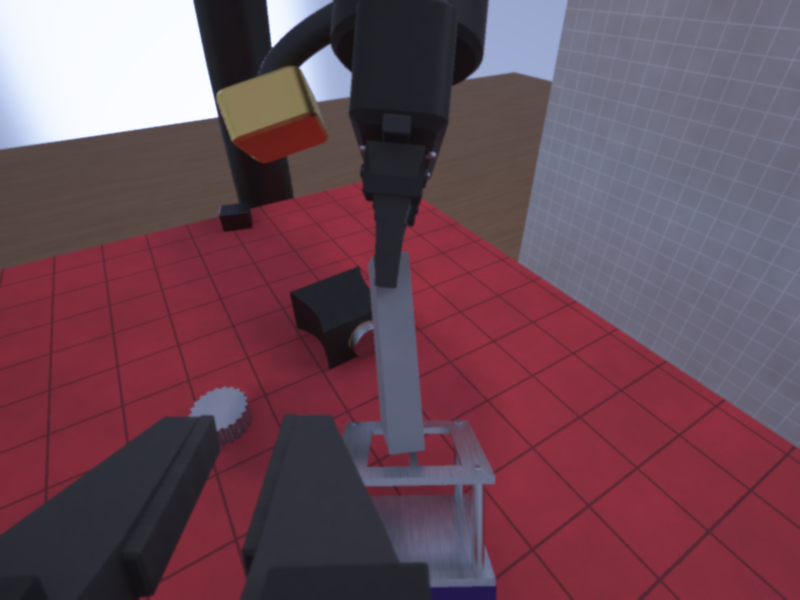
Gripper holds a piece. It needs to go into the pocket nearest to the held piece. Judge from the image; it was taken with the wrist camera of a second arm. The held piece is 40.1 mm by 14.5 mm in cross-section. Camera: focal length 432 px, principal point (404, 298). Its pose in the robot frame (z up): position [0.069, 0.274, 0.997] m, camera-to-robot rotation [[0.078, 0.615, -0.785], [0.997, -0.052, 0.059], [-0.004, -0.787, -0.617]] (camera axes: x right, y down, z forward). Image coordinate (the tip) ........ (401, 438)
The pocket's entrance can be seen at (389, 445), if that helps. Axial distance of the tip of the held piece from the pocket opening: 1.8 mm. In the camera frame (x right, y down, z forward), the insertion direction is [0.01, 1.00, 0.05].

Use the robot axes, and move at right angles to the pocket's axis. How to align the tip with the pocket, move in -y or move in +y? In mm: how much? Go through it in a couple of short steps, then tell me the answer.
Move right ≈ -5.3 mm, along [0.05, 1.00, -0.01]
Move away from the camera ≈ -3.5 mm, along [-0.82, 0.04, -0.58]
y: -5.3 × 1.0 + -3.5 × 0.04 = -5.4 mm
=> 5.4 mm -y

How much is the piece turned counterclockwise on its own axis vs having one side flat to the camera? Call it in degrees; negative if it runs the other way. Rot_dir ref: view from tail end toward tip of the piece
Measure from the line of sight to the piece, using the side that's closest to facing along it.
6

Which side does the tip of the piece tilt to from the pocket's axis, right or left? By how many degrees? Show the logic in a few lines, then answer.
Tip at (401, 438)
50 mm back along its center line: (392, 327)
If it were straight, that would be at (399, 327)
The difference has a component of 7.6 px left
At about 2.23 px/mm, that's 7.6 / 2.23 = 3.4 mm
Its tail end leans asin(3.4 / 50) = 4° that way, so its tip points right
=> 4° right

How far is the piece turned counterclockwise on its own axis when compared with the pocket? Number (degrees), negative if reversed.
7

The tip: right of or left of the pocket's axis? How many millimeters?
5.3 mm right

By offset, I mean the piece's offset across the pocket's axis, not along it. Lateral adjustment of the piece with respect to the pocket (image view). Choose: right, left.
Left

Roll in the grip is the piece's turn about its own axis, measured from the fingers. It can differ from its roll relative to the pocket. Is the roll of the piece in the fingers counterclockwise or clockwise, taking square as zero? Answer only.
counterclockwise

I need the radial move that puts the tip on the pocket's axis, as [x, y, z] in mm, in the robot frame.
[2.6, -5.4, 2.1]

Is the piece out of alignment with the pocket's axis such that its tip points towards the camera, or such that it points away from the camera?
towards

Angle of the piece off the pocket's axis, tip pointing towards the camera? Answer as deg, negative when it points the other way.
3
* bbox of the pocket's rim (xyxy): [366, 428, 410, 467]
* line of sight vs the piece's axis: 72°
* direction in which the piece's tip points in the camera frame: [0.08, 1.00, 0.00]
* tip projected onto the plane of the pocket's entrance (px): (401, 442)
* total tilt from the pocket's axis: 5°
